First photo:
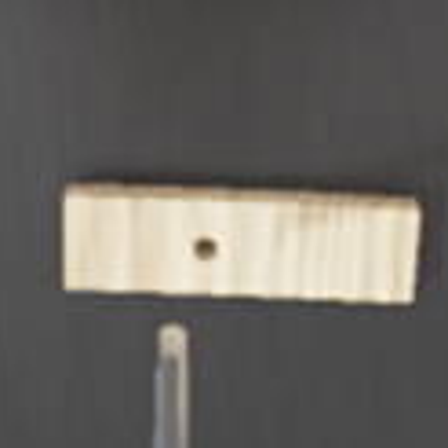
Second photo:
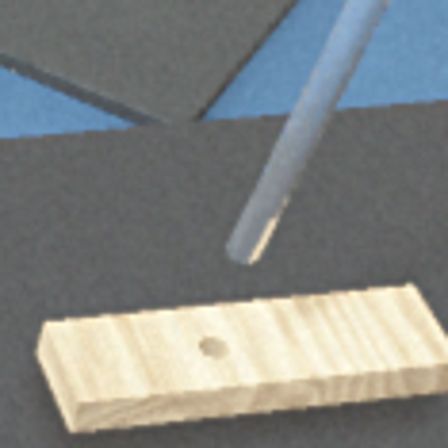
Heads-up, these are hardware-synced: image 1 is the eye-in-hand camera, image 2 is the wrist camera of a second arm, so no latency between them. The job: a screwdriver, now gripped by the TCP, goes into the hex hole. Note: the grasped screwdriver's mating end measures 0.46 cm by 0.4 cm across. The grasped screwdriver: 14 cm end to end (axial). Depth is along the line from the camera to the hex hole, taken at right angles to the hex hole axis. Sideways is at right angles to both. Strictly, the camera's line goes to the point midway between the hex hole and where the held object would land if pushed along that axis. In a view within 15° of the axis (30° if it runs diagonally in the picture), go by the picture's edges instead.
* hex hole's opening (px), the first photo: [205, 249]
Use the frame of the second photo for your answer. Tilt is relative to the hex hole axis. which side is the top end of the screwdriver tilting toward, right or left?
right
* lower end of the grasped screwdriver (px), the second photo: [241, 253]
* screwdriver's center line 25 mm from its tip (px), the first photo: [171, 422]
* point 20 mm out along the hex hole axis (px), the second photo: [249, 253]
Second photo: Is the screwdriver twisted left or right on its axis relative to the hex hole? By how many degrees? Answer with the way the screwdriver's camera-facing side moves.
Can't tell exactly from this view: probably between 19.0 degrees left and 15.0 degrees right. A closer look or another angle would help.
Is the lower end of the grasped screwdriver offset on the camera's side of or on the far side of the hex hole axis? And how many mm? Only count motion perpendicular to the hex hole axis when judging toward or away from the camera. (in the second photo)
camera's side, 7.6 mm
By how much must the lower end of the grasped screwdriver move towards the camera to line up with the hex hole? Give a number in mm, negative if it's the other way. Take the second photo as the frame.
-7.6
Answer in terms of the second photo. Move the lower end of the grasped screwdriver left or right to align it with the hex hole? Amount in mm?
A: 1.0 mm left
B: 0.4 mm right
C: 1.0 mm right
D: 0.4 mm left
C
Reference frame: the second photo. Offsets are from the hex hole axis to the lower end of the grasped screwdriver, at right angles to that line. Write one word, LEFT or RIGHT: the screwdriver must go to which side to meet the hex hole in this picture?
RIGHT
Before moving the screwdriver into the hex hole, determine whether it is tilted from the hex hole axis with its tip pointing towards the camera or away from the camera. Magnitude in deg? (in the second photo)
away, 5.3 degrees
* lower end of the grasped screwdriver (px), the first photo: [172, 336]
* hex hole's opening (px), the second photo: [214, 347]
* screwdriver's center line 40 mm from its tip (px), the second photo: [345, 47]
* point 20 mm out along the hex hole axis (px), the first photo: [205, 291]
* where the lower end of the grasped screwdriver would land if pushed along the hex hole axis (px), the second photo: [196, 377]
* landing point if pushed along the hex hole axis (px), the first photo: [175, 278]
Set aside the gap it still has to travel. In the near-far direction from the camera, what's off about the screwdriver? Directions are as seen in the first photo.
It's too far from the camera.
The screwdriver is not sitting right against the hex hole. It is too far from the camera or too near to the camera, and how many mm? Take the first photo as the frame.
Too far from the camera, by 5.6 mm.
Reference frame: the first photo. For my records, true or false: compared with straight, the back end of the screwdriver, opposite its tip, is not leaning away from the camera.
False
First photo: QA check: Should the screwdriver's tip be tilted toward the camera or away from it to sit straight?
The tip should be tilted 7.1° away from the camera.
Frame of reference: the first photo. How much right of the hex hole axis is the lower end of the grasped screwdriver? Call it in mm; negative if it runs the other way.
-5.2
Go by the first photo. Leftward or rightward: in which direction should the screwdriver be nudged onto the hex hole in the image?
Rightward
